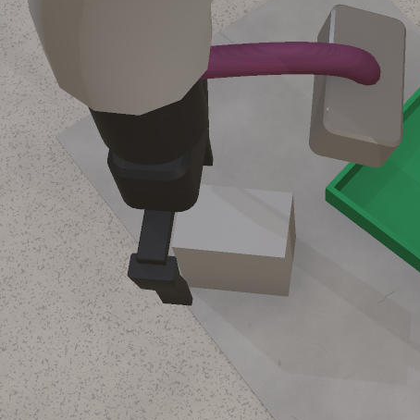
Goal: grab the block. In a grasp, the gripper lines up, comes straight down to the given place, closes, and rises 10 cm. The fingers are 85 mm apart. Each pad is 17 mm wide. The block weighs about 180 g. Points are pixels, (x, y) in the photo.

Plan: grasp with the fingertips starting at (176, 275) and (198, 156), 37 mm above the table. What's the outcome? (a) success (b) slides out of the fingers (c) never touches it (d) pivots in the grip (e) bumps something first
a
